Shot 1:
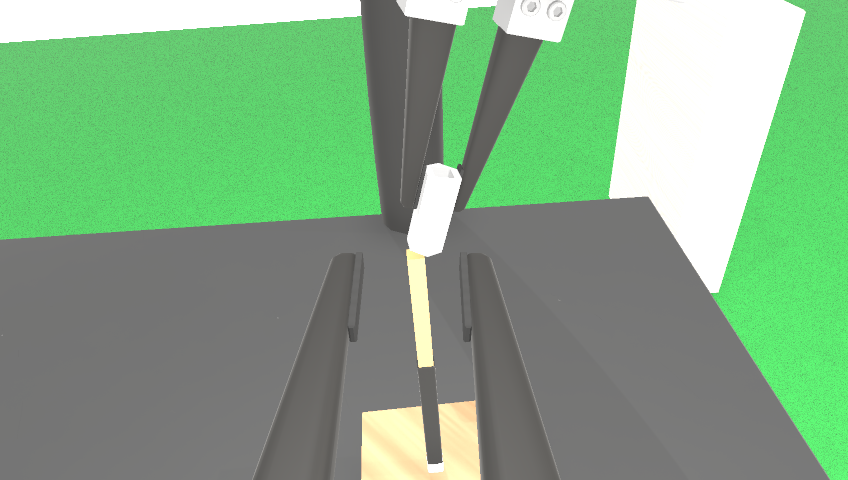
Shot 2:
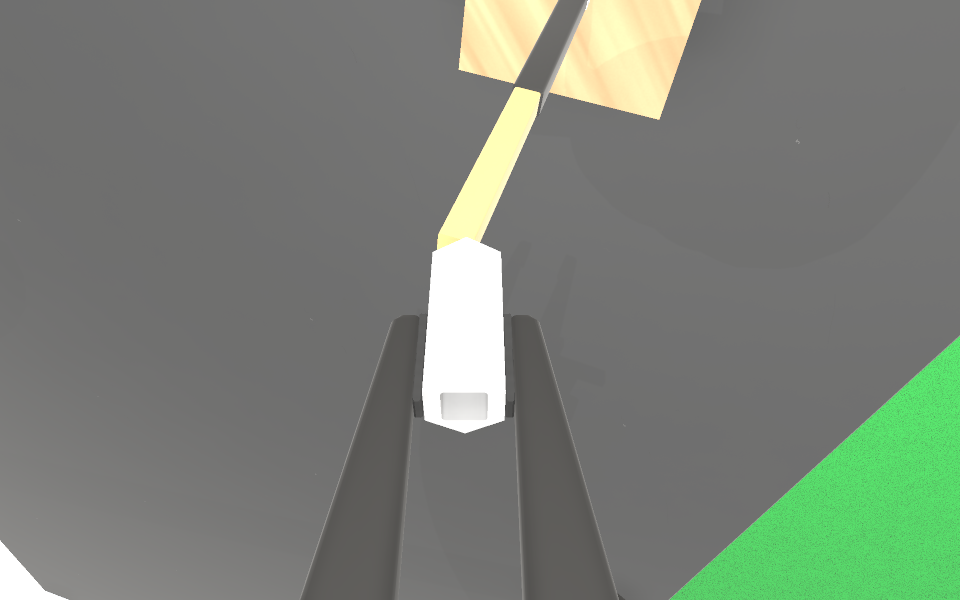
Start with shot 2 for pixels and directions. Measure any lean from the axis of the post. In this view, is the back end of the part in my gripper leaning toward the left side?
No
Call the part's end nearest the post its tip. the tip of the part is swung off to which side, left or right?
left
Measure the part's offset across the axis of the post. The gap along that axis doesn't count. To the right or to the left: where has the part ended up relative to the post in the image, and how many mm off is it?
To the right, 3.2 mm
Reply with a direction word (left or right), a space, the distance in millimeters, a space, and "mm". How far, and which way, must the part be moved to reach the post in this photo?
left 3.2 mm
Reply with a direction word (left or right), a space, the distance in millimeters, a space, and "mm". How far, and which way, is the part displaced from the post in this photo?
right 3.2 mm
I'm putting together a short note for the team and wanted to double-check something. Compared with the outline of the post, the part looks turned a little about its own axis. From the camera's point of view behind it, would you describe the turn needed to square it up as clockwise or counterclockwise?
Clockwise
